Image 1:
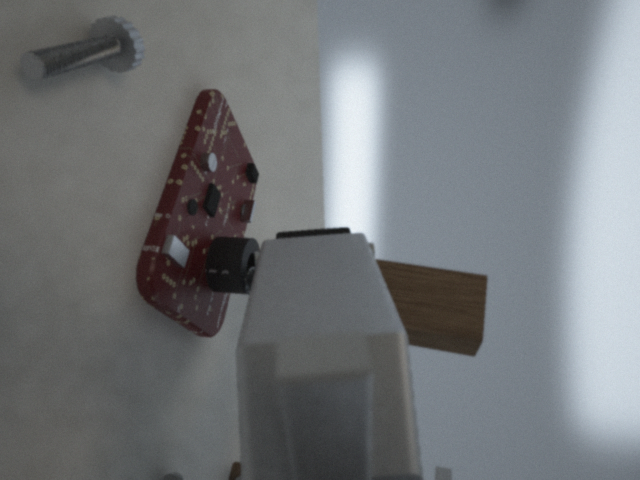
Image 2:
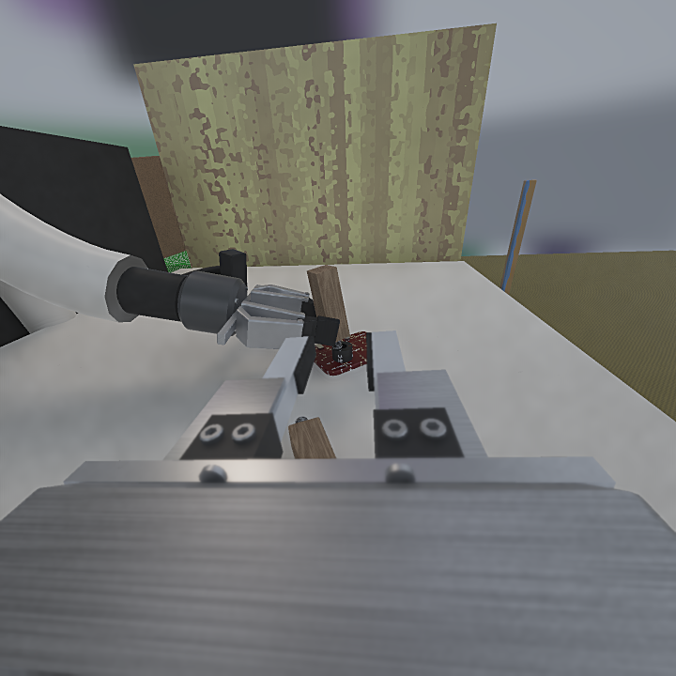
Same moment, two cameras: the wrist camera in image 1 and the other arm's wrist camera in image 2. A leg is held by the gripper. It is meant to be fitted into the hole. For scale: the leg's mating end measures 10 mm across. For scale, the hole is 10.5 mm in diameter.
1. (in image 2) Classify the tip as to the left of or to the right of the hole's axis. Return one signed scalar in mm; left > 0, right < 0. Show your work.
Tip at (337, 346), hole at (342, 346)
Gap along the axis ≈ 0.7 mm
Pushed straight in, it lands at (337, 347)
Its miss has a component of 4.5 px left
Scale that way ≈ 0.96 px/mm
Offset = 4.5 / 0.96 = 4.7 mm
Answer: 4.7
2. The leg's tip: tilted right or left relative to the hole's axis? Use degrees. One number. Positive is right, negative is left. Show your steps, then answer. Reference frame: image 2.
Tip at (337, 346)
50 mm back along its center line: (328, 302)
If it were straight, that would be at (335, 301)
The difference has a component of 7.0 px left
At about 1.05 px/mm, that's 7.0 / 1.05 = 6.7 mm
Its back end leans asin(6.7 / 50) = 8° that way, so its tip points right
Answer: 8
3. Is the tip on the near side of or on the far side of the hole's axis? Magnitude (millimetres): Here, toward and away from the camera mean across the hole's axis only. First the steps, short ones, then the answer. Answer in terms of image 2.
Image 2: tip at (337, 346), hole at (342, 346)
Image 1: tip at (250, 279), hole at (251, 266)
Let g be the gap along the axis, d the offset away from image 2's camera, and s the offset to the right in image 2
s ≈ -4.7 mm
In image 2 it looks -0.8 mm out along the axis: 0.87 g + 0.49 d = -0.8
In image 1 it looks 5.0 mm across the axis (down is positive): -0.8 d - 0.6 s = 5.0
Solving: g = 0.6 mm, d = -2.7 mm
Answer: 2.7 mm to the near side
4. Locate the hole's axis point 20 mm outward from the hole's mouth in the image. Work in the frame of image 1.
(302, 269)
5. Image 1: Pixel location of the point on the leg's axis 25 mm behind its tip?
(312, 289)
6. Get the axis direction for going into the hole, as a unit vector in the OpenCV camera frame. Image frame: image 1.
[-0.98, -0.05, 0.18]
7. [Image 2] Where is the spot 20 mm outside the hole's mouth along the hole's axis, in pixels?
(341, 328)
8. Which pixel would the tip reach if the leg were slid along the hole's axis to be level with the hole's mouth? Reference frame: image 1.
(248, 279)
